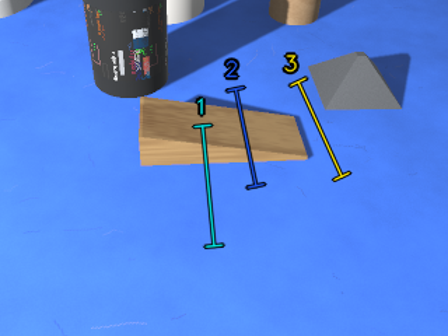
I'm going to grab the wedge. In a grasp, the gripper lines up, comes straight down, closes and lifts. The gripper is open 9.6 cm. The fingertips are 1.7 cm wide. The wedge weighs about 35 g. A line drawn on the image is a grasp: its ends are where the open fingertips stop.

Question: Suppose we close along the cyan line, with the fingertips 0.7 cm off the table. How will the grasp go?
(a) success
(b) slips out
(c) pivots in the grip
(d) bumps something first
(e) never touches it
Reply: d
